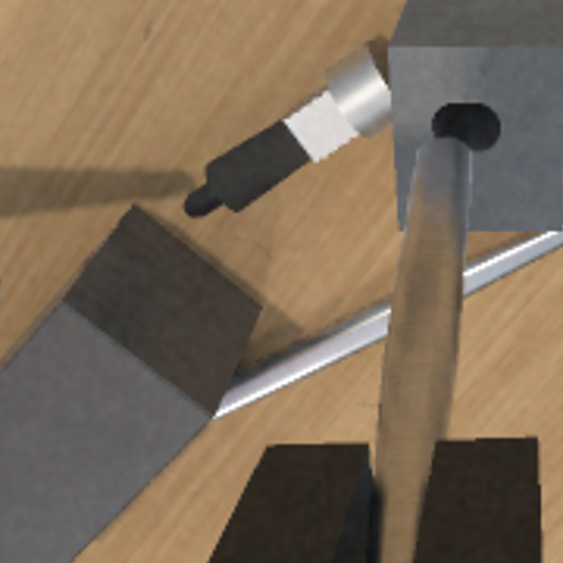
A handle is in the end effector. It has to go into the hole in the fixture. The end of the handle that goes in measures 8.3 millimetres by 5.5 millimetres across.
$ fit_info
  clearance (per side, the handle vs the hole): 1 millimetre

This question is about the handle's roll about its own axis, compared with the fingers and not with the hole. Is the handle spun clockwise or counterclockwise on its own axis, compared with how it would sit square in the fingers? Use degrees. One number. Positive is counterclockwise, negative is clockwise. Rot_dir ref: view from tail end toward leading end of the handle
0.0
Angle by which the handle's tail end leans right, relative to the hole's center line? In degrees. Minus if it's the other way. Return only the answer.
2.2
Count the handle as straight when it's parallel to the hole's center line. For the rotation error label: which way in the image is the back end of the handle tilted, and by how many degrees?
Right, 2.2°
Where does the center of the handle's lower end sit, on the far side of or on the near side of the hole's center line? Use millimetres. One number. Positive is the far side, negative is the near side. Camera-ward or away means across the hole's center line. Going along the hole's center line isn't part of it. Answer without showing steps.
1.9
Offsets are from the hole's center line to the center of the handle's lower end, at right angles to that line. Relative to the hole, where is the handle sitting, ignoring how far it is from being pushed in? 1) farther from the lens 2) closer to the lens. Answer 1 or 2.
1
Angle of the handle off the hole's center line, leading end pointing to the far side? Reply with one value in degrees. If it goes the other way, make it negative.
-4.3
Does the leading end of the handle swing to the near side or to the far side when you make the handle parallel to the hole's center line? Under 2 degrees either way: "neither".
Far side
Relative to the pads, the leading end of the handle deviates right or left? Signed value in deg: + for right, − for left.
0.0
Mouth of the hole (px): (466, 127)
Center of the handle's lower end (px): (445, 147)
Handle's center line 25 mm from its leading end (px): (436, 225)
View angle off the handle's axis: 23.3 degrees
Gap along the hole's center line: 5.0 mm
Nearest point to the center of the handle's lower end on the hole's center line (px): (464, 138)
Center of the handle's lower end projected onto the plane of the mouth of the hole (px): (447, 136)
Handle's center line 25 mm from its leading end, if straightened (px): (431, 210)
